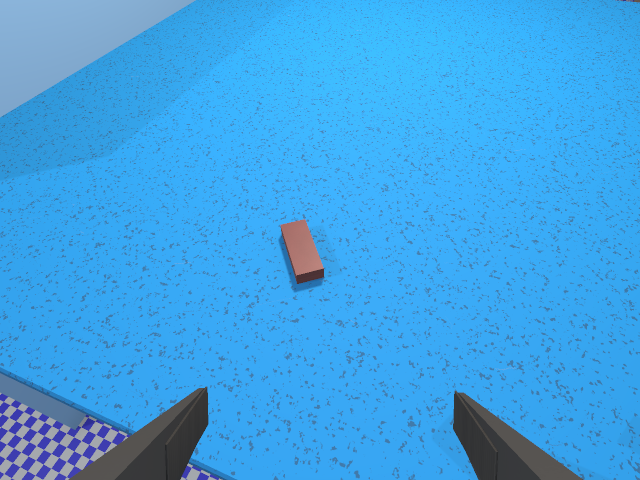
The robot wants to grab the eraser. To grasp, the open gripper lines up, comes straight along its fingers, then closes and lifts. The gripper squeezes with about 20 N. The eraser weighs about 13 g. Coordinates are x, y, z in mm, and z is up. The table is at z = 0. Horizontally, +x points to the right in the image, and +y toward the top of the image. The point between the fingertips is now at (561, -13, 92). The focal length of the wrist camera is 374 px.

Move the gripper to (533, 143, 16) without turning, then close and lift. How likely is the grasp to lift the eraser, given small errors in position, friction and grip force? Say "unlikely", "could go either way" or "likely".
could go either way

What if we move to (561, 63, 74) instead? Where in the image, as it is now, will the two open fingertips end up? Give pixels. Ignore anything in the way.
(241, 277) and (414, 278)

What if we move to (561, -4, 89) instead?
(214, 385) and (446, 389)

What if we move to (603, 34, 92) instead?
(312, 304) and (518, 306)

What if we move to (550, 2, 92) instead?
(188, 368) and (418, 372)

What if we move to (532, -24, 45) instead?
(168, 457) and (373, 461)

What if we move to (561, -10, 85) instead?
(214, 401) and (447, 406)
